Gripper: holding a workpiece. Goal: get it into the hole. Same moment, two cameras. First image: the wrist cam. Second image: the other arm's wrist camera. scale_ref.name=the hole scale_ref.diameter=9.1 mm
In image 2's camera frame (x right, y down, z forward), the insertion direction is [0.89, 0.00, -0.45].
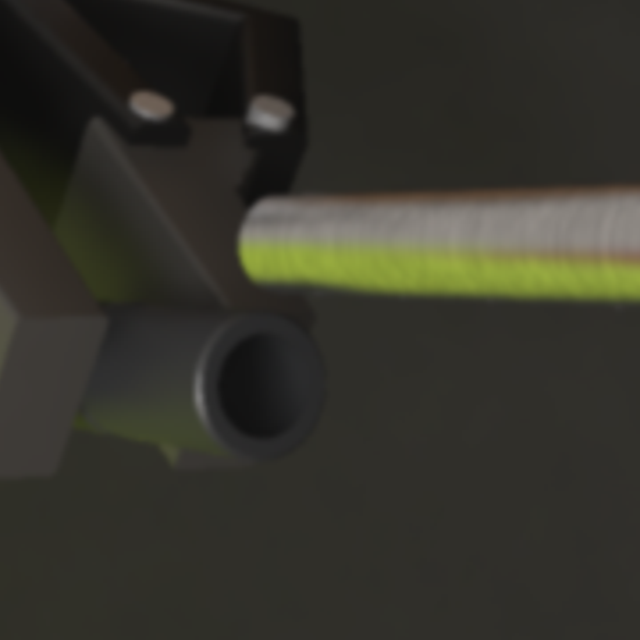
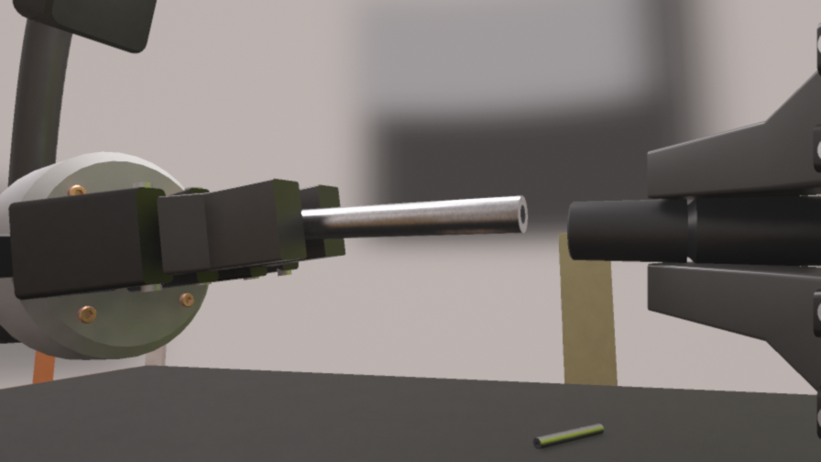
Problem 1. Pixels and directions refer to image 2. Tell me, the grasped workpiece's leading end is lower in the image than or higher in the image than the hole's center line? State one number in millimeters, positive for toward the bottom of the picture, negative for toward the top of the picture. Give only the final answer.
-4
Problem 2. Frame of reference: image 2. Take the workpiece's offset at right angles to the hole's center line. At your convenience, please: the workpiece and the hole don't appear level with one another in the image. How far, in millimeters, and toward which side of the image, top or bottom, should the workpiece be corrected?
Toward the bottom, 4 mm
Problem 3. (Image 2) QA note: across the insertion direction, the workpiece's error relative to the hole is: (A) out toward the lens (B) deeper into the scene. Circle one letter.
A
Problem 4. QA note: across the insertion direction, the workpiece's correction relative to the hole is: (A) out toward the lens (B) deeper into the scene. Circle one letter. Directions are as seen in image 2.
B
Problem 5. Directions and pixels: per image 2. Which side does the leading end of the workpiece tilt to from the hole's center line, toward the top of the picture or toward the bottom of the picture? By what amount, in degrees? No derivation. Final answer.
Up, 2 degrees
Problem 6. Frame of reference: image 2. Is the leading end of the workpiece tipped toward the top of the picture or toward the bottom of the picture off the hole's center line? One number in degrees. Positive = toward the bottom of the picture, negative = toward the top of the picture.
-2
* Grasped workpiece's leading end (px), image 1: (280, 244)
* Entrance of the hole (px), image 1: (263, 385)
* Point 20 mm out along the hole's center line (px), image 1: (409, 403)
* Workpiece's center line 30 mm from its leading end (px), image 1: (546, 244)
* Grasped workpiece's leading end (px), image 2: (522, 214)
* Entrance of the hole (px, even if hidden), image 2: (571, 231)
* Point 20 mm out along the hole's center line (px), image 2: (485, 231)
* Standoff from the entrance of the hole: 8 mm
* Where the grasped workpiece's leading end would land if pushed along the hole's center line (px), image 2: (562, 213)
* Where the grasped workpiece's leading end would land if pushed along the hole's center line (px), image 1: (228, 244)
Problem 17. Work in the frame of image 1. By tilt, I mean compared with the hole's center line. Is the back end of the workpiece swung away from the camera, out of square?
Yes
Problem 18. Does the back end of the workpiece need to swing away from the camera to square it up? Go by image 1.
No
